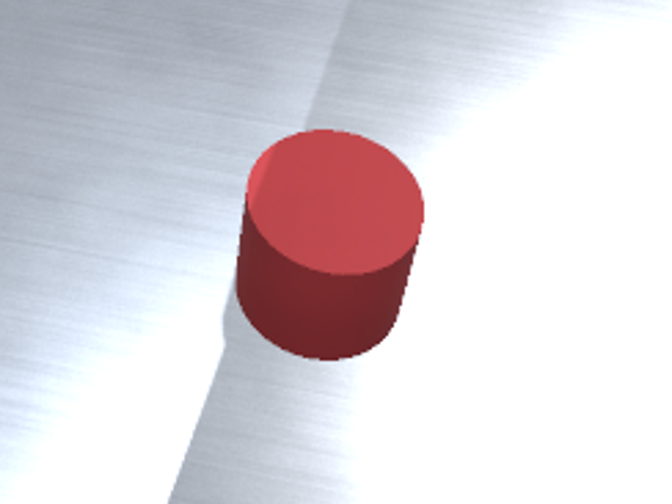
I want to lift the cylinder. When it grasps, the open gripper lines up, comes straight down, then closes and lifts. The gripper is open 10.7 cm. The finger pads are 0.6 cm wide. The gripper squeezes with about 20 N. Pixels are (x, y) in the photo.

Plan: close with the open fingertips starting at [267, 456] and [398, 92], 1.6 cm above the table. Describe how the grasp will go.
It's held firmly, and lifts cleanly.
